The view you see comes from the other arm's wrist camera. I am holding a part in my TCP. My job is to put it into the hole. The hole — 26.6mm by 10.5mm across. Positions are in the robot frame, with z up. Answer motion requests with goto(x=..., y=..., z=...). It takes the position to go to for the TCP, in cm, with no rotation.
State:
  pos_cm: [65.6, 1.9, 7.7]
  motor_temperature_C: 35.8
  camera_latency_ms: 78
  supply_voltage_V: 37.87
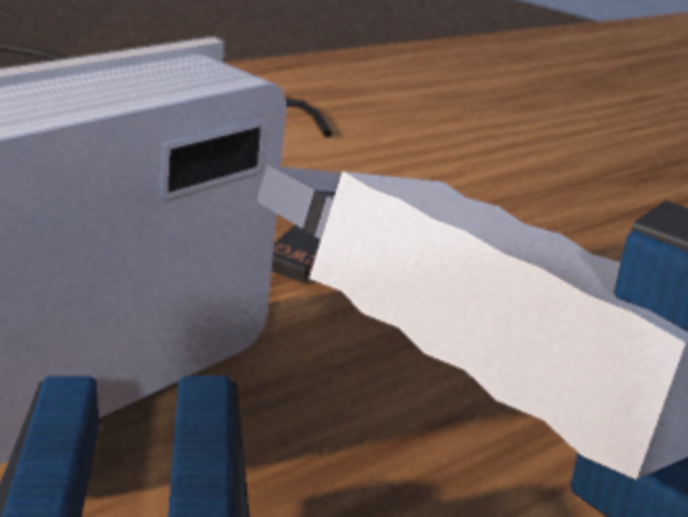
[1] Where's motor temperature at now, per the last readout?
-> 35.8 C
